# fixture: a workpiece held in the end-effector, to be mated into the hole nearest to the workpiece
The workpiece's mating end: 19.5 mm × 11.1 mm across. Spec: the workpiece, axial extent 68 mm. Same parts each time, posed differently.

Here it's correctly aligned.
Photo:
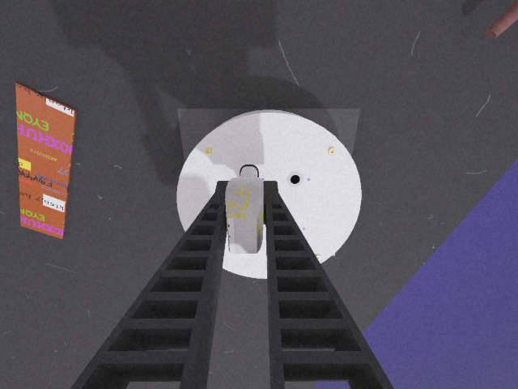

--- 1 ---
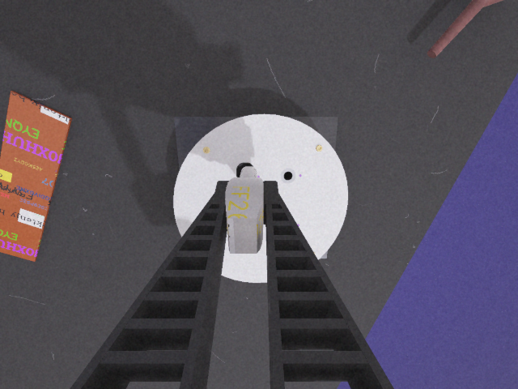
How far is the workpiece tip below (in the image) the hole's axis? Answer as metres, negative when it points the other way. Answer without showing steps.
0.0000

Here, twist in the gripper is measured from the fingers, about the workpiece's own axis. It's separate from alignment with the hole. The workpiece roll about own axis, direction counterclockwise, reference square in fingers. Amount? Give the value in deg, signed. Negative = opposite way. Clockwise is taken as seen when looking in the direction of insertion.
0

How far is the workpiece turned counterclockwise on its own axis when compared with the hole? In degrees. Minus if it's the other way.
0
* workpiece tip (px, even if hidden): (249, 179)
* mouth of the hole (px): (245, 177)

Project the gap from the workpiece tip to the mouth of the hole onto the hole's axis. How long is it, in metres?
Can't tell exactly from nearly end-on: probably 0.0030 to 0.0210 m. A side view would help.

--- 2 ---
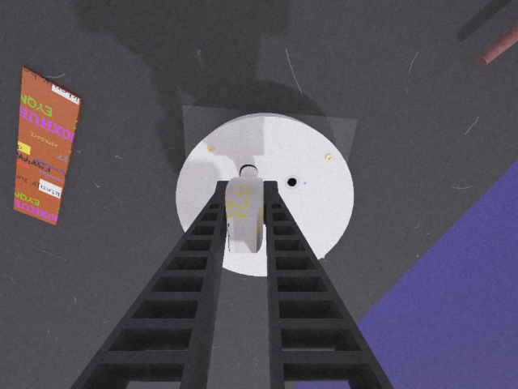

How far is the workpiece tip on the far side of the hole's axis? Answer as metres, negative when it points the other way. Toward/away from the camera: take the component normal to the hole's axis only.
-0.0016

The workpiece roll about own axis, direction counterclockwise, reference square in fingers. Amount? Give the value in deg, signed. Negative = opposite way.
0

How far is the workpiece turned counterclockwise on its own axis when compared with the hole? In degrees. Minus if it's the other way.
4
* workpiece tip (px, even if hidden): (249, 179)
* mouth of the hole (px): (248, 179)
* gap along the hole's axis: 0.0057 m

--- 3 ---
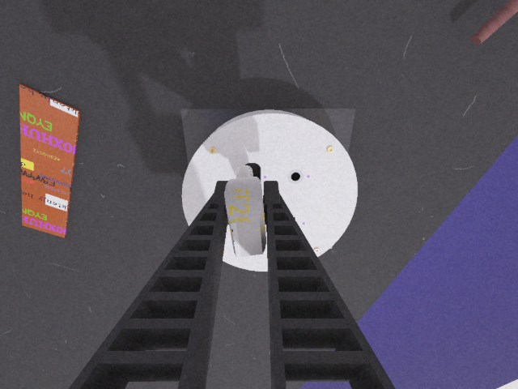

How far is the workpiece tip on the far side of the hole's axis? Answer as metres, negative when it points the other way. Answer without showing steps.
-0.0017

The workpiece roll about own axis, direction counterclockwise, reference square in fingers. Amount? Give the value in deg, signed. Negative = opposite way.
5

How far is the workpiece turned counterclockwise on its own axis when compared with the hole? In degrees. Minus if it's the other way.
5
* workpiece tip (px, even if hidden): (245, 178)
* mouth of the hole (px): (252, 177)
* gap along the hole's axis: 0.0075 m
